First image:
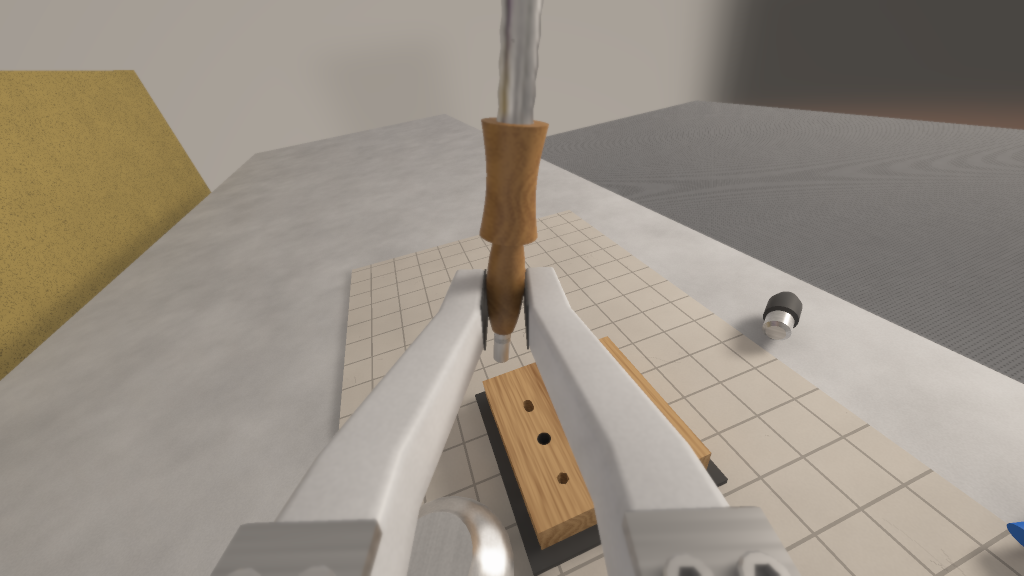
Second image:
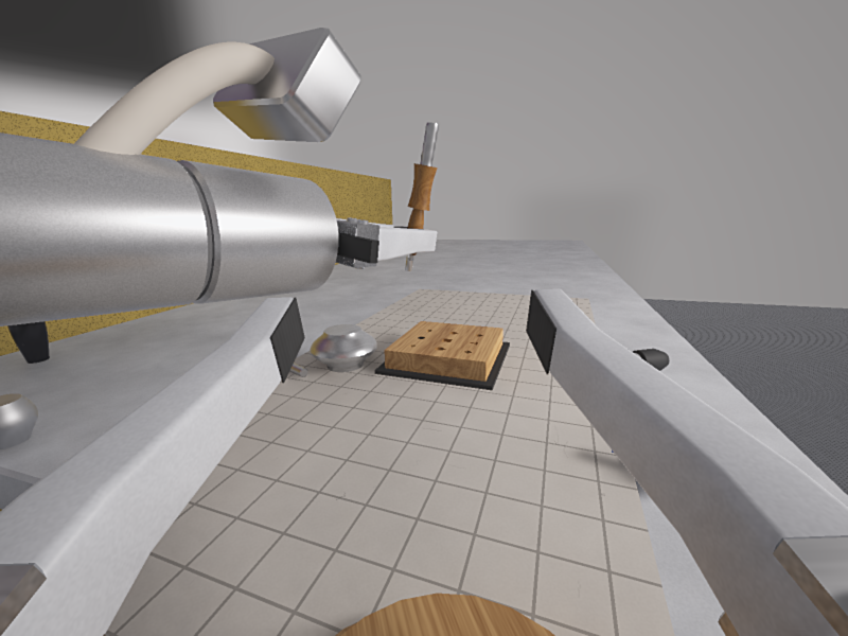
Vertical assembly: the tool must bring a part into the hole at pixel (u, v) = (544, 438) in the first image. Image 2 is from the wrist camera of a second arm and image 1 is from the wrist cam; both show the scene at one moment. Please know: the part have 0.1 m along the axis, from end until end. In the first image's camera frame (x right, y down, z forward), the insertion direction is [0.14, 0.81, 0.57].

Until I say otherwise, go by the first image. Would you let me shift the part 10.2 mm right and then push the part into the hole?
No. Swing the part's upper end 12° left, pivoting on its tip. Then make that move, and guide it straight in.
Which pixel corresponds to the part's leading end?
(501, 357)
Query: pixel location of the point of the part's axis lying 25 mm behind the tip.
(504, 296)
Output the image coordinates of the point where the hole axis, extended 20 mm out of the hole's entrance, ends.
(539, 409)
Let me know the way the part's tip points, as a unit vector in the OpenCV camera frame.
[-0.06, 0.85, 0.52]
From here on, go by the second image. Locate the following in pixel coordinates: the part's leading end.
(408, 270)
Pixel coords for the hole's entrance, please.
(421, 337)
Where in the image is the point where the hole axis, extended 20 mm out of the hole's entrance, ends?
(420, 312)
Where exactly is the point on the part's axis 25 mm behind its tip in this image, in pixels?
(413, 237)
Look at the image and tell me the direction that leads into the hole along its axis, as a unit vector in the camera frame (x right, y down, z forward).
[0.02, 0.96, 0.28]
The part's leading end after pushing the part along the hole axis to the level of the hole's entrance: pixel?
(410, 335)
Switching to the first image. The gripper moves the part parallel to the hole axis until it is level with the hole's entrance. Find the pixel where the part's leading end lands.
(520, 443)
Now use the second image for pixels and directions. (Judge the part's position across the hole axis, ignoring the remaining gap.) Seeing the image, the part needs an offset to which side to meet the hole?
The right
